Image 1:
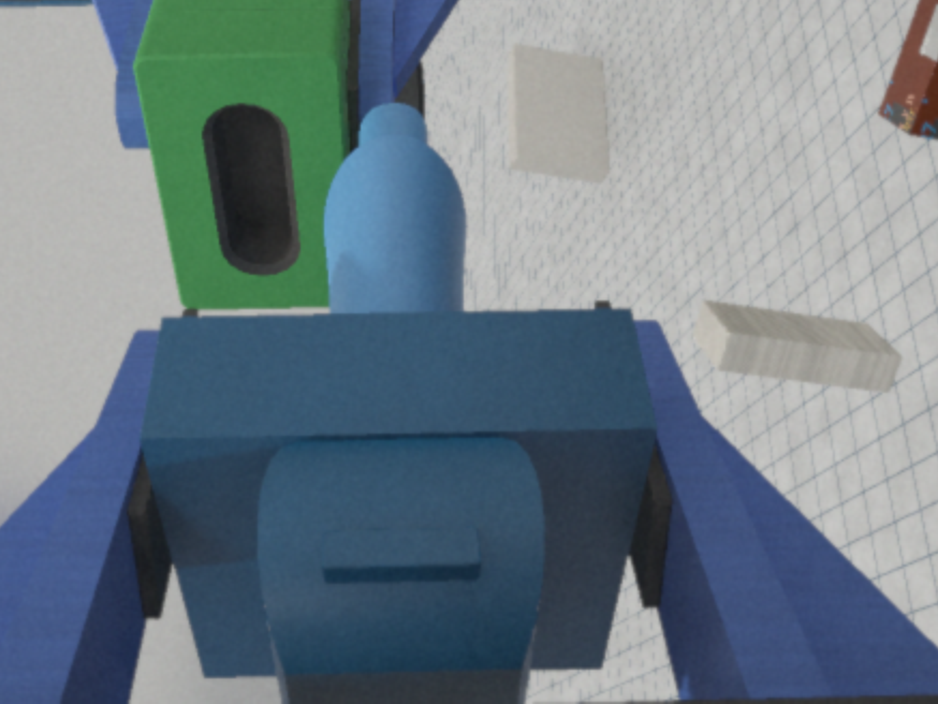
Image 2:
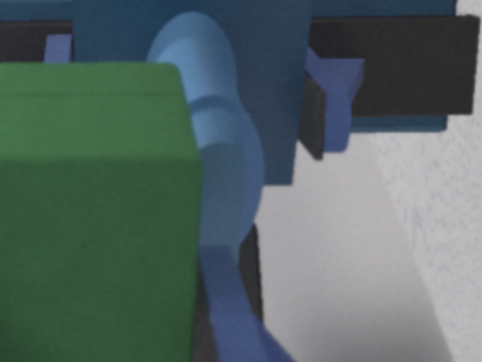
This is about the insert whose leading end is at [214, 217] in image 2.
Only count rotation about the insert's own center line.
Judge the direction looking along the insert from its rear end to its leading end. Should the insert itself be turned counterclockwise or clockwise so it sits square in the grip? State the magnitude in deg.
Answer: 0°
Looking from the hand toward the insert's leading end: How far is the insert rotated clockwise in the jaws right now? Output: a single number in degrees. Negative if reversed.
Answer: 0
